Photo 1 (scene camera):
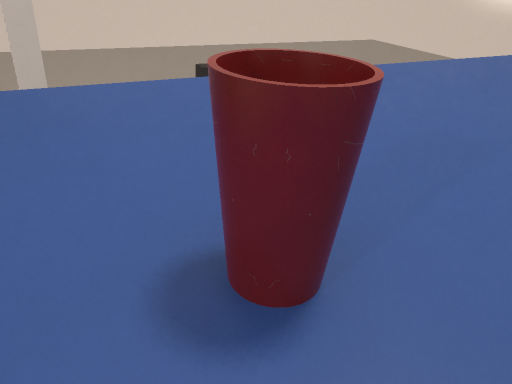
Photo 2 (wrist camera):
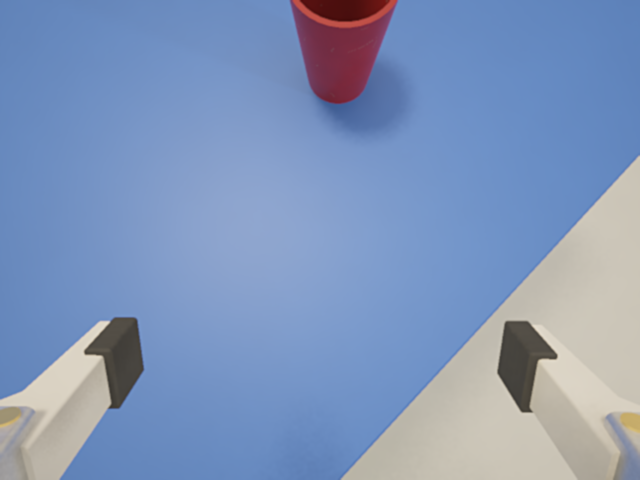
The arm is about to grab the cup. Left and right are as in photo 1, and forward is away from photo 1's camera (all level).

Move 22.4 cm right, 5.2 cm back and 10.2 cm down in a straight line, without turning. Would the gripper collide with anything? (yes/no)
no
